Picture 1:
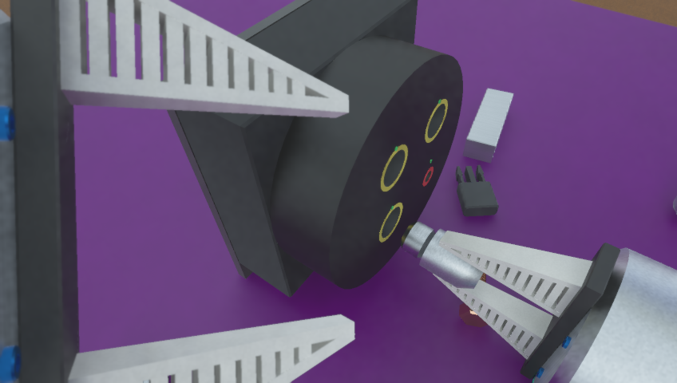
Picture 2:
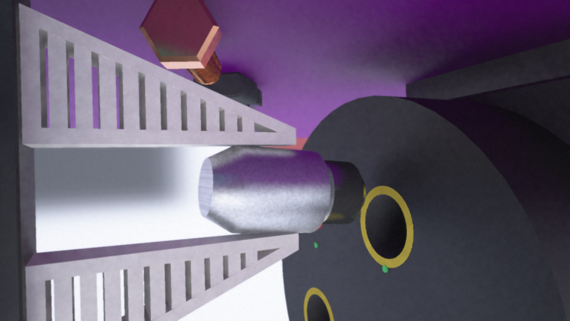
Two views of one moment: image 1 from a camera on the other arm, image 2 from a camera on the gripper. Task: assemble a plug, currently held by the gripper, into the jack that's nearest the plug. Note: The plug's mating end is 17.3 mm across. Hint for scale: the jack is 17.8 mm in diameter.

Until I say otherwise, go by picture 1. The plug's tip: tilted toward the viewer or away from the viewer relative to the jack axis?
Toward

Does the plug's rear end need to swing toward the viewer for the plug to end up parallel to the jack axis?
Yes

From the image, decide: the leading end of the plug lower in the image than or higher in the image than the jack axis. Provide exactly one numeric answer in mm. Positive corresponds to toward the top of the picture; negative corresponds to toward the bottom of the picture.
-1

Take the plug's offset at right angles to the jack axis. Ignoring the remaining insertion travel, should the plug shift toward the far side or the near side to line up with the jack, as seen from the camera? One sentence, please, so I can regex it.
It should shift toward the near side.

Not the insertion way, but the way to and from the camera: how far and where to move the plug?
10 mm closer to the camera

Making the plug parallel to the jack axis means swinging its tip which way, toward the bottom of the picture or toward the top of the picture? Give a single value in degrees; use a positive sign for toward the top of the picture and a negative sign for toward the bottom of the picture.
-3

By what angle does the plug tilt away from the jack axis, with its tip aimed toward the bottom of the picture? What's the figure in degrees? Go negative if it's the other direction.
-3
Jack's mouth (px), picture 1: (391, 222)
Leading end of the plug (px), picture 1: (406, 233)
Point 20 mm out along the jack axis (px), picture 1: (426, 240)
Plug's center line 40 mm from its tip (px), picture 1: (477, 274)
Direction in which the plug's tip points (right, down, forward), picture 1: [-0.80, -0.47, 0.37]
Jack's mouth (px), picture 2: (384, 226)
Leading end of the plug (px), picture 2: (352, 193)
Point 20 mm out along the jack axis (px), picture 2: (321, 233)
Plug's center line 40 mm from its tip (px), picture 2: (212, 187)
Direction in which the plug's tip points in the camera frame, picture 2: [0.90, 0.06, 0.42]
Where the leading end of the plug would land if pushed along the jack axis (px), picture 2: (372, 191)
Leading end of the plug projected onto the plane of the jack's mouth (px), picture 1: (395, 227)
